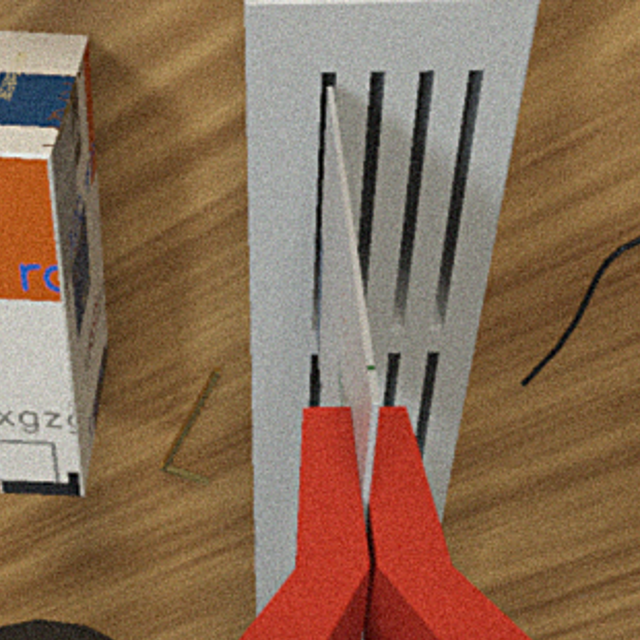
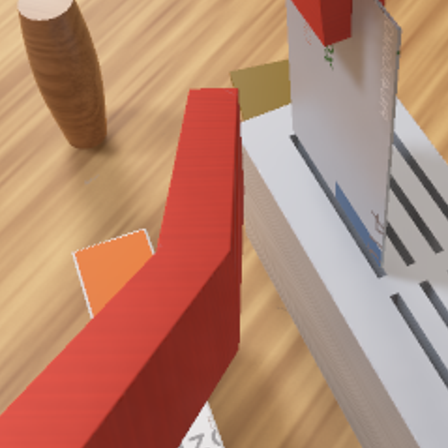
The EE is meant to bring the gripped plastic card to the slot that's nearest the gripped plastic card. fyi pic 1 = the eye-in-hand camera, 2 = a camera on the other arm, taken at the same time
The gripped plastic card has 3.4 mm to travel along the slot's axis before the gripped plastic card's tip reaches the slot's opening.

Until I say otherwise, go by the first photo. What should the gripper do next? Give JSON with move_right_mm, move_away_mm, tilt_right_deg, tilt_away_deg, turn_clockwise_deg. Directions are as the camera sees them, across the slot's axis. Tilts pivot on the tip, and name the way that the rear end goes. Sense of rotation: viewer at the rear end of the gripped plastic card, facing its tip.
{"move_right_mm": 0.0, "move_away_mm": -0.1, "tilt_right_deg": 0, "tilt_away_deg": 0, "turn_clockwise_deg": 0}
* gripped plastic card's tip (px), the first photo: x=323, y=224
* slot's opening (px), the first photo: x=322, y=215
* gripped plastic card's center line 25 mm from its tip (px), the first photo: x=331, y=297
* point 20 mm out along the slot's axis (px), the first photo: x=328, y=270
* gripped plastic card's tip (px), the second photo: x=335, y=194
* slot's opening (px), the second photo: x=335, y=201
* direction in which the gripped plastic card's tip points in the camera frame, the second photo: [0.05, 0.61, 0.79]
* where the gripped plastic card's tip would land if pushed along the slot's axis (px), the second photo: x=335, y=201
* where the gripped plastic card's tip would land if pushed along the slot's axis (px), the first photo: x=322, y=216
